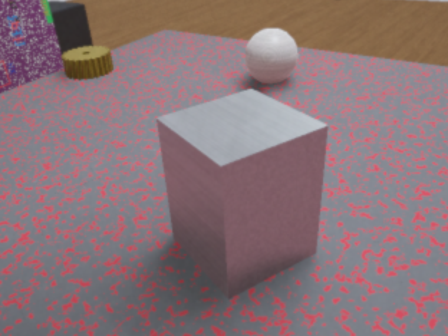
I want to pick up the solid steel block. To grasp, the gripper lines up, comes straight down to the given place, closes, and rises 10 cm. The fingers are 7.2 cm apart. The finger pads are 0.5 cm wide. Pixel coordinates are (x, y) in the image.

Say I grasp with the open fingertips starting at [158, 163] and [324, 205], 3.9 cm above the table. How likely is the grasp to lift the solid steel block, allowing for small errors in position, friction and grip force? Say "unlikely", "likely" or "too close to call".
too close to call
